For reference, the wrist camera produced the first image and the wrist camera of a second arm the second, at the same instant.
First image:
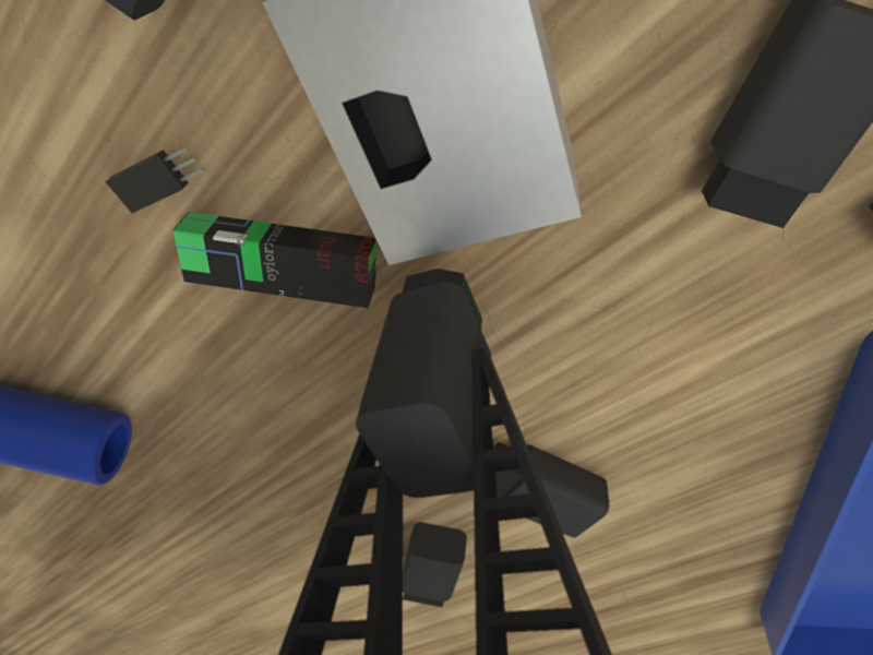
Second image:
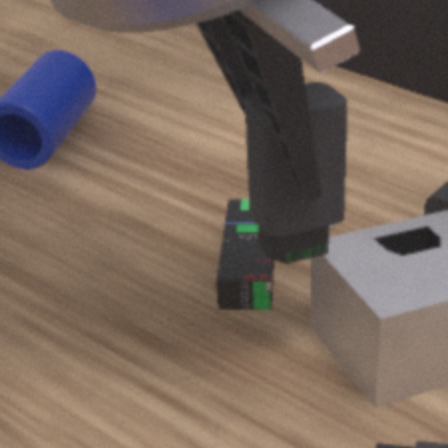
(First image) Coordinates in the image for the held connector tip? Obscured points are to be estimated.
(447, 302)

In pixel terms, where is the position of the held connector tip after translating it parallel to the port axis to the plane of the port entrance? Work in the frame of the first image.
(450, 286)

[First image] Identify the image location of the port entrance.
(390, 138)

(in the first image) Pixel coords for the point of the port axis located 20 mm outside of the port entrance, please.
(371, 180)

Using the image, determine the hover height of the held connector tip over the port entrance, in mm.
6 mm

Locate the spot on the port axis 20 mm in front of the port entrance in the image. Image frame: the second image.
(415, 185)

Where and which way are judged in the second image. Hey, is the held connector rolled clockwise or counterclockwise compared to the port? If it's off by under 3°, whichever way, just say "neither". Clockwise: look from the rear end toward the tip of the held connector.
neither

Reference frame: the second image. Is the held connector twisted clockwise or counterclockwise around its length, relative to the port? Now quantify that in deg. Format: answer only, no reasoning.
Counterclockwise, 0.9°

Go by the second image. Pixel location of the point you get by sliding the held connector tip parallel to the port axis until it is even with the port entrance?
(297, 267)

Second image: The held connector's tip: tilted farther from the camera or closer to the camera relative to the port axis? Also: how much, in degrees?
0.0°

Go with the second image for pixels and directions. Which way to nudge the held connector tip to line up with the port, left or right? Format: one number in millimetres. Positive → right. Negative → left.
36

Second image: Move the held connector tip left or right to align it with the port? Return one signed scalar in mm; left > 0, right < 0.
-36

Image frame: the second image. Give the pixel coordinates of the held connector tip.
(297, 249)

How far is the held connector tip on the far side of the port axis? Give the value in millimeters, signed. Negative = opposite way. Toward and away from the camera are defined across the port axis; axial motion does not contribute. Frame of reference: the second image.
-19

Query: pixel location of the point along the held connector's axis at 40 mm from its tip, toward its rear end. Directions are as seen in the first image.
(425, 424)

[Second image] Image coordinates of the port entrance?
(411, 241)
